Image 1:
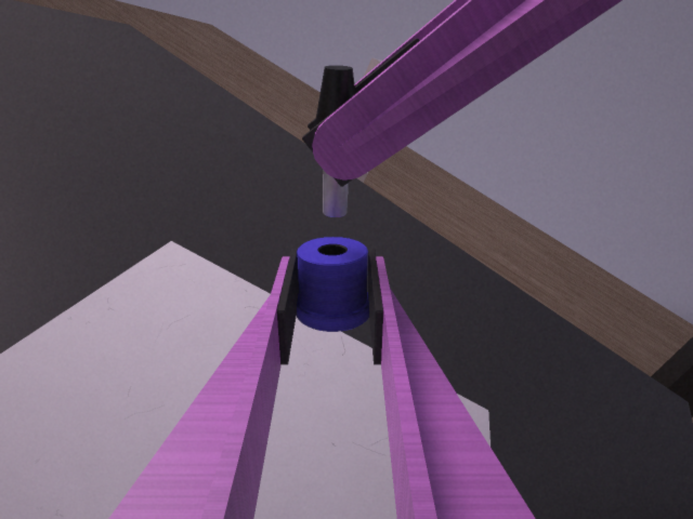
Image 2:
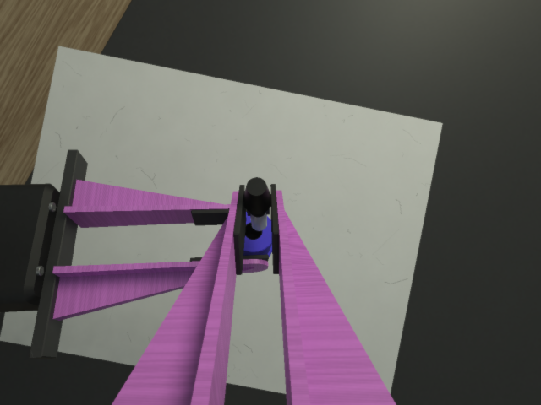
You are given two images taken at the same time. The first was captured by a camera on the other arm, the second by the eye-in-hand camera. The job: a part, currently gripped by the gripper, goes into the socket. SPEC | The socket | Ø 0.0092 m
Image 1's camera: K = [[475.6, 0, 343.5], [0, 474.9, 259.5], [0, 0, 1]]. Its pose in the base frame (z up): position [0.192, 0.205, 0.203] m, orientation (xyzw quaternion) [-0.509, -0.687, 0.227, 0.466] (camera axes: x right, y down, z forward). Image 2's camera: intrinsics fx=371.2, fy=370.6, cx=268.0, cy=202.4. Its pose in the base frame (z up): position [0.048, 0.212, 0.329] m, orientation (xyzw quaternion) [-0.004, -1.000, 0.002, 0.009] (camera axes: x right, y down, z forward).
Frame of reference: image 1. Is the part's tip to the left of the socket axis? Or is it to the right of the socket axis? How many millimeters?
right, 1 mm

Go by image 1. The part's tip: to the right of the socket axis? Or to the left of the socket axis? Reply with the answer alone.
right

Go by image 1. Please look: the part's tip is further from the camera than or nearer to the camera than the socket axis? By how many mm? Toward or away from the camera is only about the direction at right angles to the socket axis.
further, 2 mm

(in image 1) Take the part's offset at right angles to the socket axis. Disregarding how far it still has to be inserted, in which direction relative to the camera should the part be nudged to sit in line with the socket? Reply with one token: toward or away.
toward

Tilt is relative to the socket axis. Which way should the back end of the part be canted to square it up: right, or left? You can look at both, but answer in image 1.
It should be canted left.

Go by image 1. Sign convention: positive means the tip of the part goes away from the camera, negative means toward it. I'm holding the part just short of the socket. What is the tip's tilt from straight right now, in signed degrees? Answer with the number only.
6

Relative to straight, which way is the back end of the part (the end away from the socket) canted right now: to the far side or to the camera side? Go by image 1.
Camera side

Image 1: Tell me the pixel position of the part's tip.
x=334, y=212

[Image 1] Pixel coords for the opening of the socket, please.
x=332, y=249

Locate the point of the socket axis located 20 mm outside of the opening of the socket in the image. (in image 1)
x=331, y=191

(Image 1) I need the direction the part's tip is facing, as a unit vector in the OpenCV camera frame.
[-0.03, 0.86, 0.50]

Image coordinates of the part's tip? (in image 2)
x=259, y=223

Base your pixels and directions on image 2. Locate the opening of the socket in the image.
x=253, y=230

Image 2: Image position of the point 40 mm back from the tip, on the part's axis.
x=256, y=191

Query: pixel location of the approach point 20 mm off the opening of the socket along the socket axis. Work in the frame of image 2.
x=255, y=216

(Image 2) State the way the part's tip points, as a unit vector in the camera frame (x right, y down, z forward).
[0.00, 0.38, 0.92]

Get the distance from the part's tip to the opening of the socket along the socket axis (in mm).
12 mm

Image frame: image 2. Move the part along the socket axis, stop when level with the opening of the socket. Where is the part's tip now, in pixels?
x=257, y=232

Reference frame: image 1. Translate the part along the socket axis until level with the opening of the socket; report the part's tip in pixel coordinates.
x=335, y=246
